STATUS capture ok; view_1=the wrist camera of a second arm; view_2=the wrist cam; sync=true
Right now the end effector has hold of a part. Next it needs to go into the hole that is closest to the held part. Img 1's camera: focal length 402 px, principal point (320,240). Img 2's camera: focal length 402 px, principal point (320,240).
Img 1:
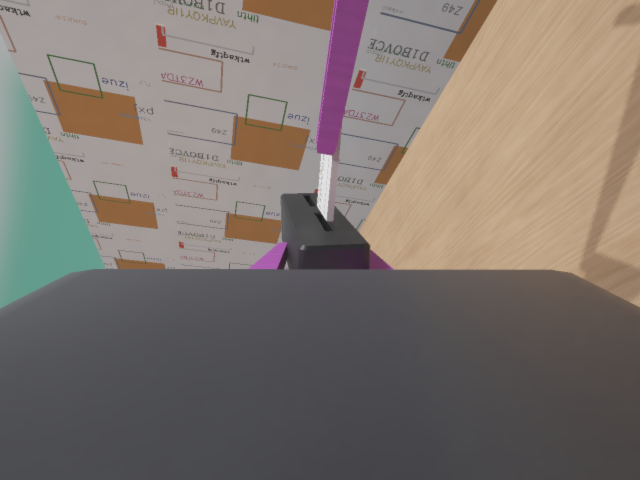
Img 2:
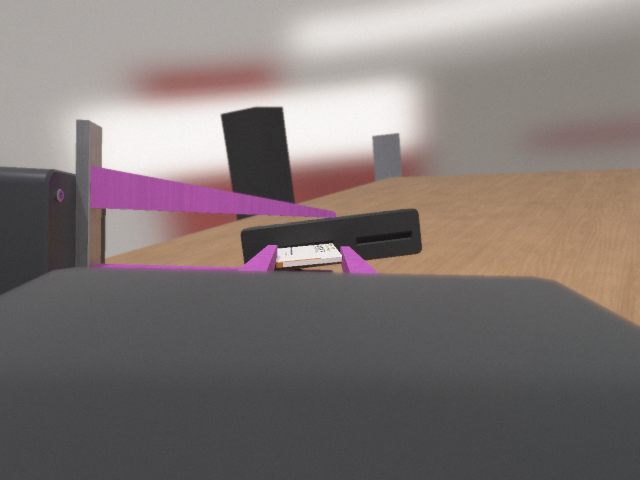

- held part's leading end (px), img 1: (324,213)
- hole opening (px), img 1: (324,220)
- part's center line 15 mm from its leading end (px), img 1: (328,168)
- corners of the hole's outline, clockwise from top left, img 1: (315,212), (322,212), (334,230), (326,230)
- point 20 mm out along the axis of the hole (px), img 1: (325,161)
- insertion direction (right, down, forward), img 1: [-0.01, 0.96, 0.29]
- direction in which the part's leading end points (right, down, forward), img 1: [-0.08, 0.96, 0.26]
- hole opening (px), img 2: (304,247)
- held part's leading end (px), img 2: (305,248)
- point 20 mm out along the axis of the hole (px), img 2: (305,251)
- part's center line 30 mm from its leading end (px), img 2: (309,261)
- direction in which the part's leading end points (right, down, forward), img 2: [-0.08, -0.13, 0.99]
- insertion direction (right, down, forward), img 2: [-0.06, -0.06, 1.00]
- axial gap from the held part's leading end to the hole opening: 2.6 mm
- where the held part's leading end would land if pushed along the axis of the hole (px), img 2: (305,247)
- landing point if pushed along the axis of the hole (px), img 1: (324,220)
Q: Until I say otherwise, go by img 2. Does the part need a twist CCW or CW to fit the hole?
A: It needs a 2° twist CCW.
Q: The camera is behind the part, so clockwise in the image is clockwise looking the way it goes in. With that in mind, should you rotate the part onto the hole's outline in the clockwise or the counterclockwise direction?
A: Rotate it in the counterclockwise direction.
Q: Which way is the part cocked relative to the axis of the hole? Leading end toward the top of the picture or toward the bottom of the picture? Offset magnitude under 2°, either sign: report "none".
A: up
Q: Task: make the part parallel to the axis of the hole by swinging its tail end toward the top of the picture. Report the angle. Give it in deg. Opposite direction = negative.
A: +4
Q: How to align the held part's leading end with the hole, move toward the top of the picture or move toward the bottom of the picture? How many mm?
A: 0.0 mm
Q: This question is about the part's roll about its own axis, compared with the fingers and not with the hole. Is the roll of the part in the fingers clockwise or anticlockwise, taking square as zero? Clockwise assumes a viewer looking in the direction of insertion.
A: anticlockwise
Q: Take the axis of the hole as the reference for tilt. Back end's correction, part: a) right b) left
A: b
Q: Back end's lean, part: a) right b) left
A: a
